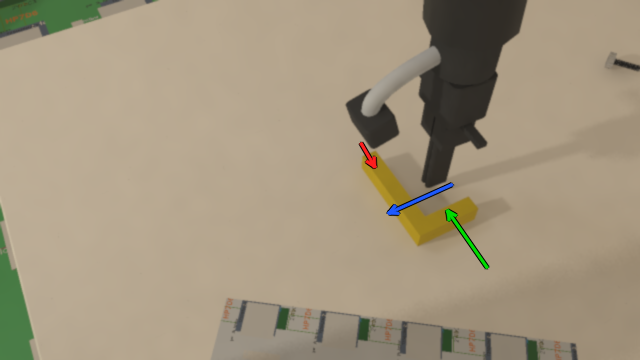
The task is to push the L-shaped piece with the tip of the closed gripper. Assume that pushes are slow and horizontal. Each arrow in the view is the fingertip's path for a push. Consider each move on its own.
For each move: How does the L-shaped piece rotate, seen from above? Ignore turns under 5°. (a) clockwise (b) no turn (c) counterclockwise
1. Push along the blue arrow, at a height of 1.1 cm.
b
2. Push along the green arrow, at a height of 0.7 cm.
c
